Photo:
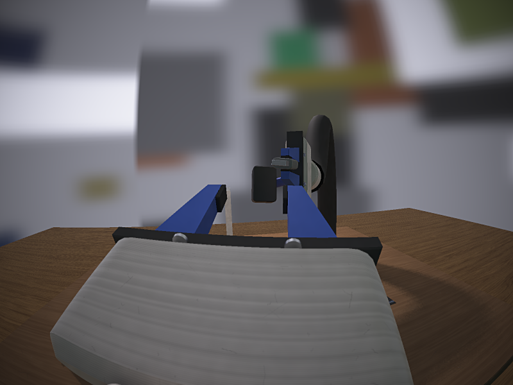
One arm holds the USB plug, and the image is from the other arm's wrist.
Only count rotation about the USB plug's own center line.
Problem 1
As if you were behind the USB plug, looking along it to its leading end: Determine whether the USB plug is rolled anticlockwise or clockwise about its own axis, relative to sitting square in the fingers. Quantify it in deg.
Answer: Anticlockwise, 6 degrees
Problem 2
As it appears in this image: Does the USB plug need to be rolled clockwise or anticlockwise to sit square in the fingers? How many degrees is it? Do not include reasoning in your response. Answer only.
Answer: Anticlockwise, 6 degrees
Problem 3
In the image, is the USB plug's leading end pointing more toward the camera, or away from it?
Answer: Toward
